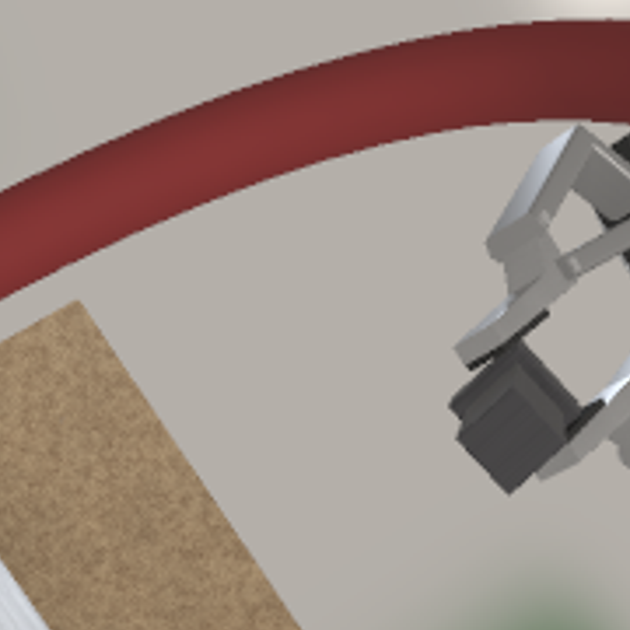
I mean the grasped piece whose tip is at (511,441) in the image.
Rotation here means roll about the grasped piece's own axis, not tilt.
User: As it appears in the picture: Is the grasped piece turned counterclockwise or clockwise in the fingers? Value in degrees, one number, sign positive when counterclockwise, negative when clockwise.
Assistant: 10
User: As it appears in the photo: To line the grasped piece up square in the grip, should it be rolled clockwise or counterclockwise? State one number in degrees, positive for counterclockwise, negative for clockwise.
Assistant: -10
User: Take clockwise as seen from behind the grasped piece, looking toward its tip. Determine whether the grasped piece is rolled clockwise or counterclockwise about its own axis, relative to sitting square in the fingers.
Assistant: clockwise
